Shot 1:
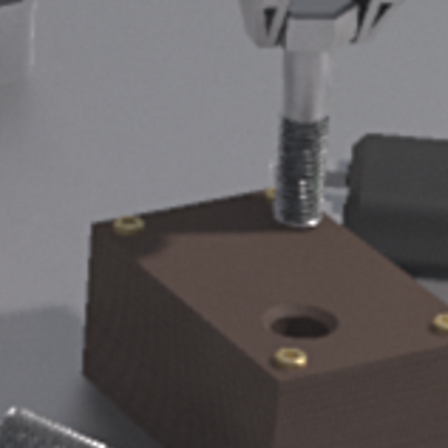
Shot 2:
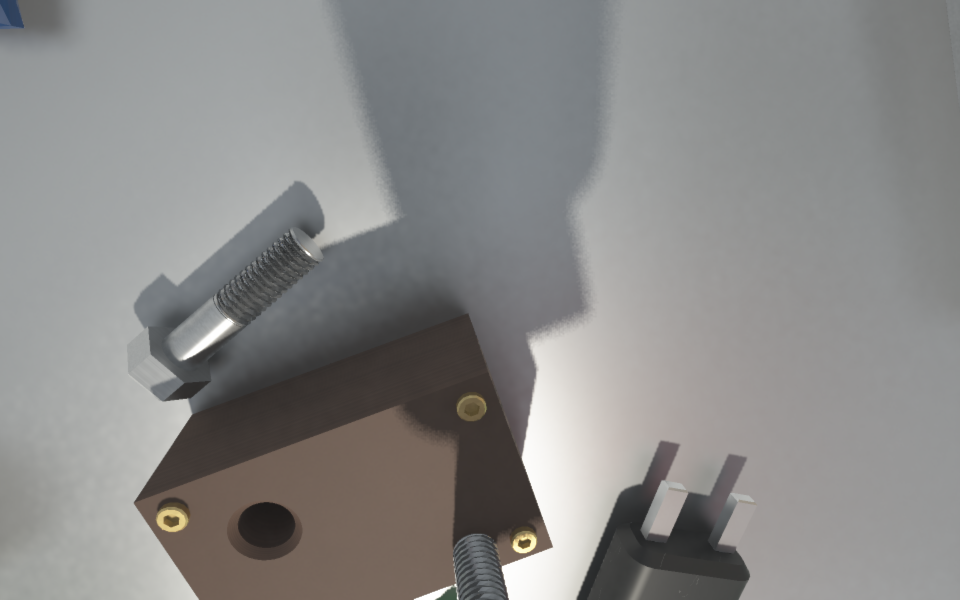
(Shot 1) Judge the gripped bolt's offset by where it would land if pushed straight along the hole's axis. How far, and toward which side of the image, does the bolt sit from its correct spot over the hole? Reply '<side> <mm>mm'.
left 3mm

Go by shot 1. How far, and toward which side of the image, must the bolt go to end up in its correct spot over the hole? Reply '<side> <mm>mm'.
right 3mm

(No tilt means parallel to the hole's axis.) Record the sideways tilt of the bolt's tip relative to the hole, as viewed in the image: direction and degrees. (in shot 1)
Right, 2°

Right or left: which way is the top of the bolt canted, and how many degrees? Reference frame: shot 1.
Left, 2 degrees

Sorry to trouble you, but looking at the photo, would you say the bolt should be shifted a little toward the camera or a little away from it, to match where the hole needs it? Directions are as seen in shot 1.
toward
